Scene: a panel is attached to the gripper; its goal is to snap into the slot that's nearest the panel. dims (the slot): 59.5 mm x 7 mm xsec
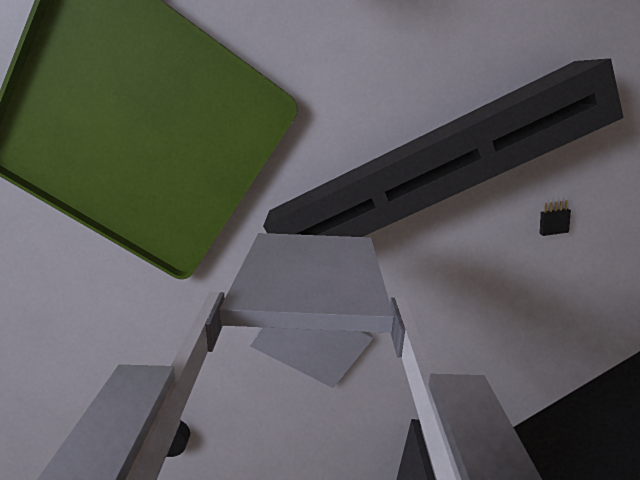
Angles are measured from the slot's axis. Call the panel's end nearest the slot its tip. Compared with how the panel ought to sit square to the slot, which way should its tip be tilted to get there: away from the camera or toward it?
Toward it

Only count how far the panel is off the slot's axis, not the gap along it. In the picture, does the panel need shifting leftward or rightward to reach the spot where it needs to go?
It needs shifting rightward.

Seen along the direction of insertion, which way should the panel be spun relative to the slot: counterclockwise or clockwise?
It should be spun counterclockwise.

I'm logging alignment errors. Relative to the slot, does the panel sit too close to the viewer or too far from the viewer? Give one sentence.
It sits too close to the viewer.
